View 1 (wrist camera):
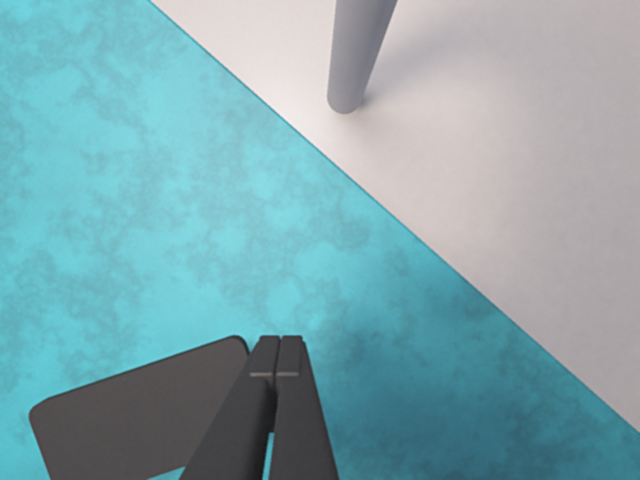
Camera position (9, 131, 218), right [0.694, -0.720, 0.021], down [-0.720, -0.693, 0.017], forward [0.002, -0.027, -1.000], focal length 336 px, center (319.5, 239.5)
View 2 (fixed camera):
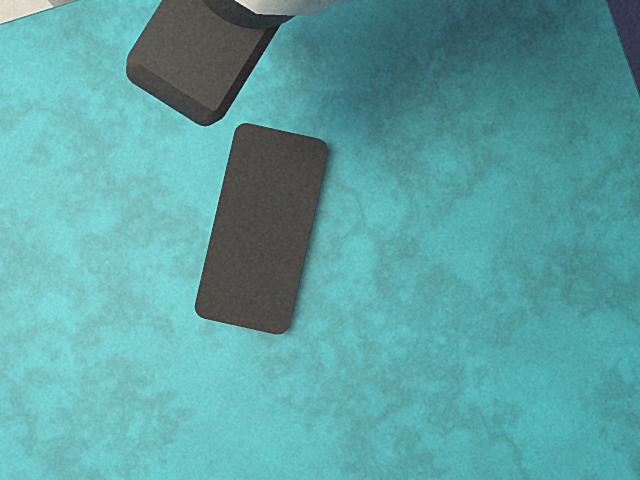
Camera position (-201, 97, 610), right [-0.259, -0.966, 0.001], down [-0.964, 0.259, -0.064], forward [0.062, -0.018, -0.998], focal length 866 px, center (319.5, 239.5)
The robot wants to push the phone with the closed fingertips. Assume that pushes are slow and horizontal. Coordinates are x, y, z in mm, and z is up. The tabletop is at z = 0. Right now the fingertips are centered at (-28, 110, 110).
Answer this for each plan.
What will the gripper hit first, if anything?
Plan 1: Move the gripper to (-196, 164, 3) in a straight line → The phone
